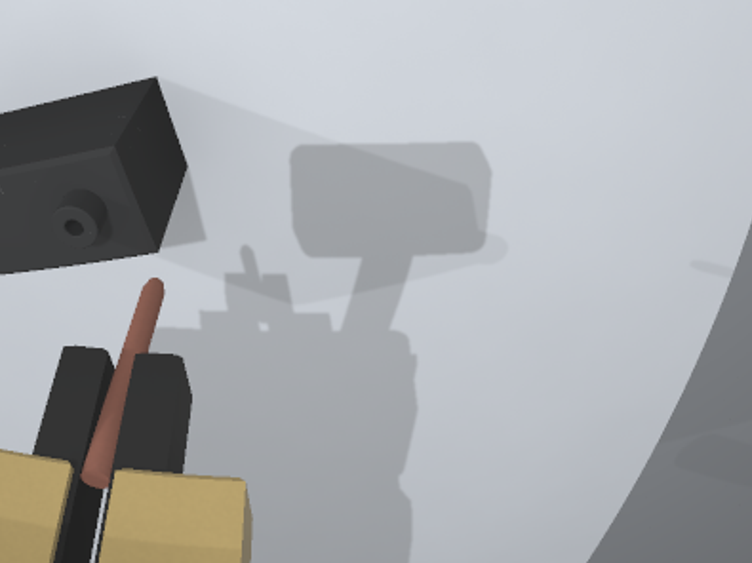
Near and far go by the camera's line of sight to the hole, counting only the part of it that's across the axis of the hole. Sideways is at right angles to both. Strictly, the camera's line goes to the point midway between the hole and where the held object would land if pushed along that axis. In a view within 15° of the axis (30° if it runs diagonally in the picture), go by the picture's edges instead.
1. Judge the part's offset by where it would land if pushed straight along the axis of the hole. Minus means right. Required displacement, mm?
20.7 mm
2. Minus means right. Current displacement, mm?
-20.7 mm
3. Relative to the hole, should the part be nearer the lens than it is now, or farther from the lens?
Farther
